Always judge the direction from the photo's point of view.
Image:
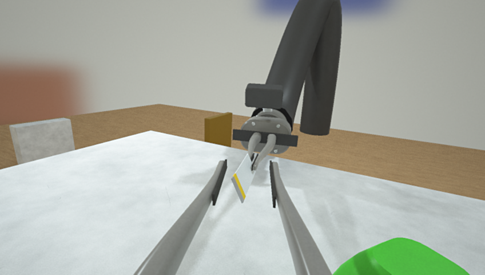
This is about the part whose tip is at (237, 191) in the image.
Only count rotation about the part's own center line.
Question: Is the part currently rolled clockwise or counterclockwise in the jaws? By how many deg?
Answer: 27° counterclockwise
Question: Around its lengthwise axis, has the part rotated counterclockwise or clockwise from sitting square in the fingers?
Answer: Counterclockwise
